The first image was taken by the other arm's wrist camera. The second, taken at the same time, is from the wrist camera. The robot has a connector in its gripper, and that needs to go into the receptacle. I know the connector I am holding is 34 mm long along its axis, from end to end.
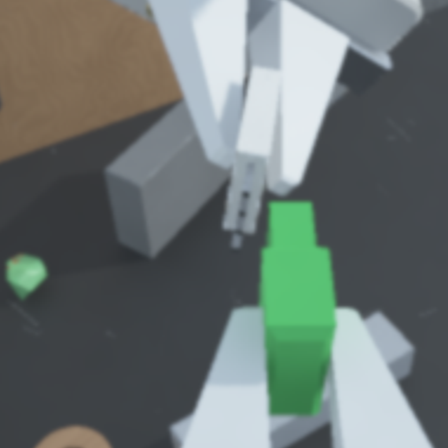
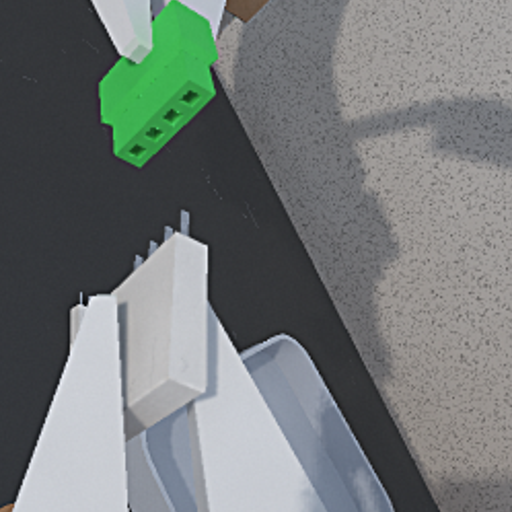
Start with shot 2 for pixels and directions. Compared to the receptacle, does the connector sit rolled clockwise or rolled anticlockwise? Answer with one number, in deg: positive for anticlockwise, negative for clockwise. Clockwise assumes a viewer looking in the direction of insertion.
6
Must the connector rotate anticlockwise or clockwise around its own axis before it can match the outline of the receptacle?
clockwise
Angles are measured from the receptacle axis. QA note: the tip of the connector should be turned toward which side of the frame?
Left
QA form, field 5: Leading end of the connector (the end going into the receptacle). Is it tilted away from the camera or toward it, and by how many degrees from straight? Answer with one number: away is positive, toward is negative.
3°
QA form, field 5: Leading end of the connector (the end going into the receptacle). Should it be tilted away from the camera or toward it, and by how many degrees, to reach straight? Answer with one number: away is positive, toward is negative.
-3°
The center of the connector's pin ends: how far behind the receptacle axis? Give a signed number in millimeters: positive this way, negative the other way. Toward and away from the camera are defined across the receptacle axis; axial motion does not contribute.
13.3
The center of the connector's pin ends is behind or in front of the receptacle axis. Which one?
behind
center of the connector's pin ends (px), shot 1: (240, 223)
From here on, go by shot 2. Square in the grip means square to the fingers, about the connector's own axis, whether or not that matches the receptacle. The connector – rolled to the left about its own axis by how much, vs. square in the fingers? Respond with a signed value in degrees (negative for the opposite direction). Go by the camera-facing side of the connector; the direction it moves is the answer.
-29
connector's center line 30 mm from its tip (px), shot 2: (148, 385)
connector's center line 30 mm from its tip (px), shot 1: (257, 121)
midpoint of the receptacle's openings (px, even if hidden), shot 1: (286, 246)
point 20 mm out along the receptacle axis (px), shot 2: (175, 208)
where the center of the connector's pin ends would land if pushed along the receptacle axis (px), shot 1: (241, 288)
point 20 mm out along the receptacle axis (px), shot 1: (279, 157)
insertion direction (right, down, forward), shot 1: [-0.03, 0.74, -0.67]
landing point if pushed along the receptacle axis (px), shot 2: (151, 179)
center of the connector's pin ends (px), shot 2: (159, 236)
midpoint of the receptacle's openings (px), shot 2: (163, 126)
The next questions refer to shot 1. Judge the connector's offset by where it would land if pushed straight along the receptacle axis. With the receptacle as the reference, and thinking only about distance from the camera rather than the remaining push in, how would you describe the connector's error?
Further from the camera than the target
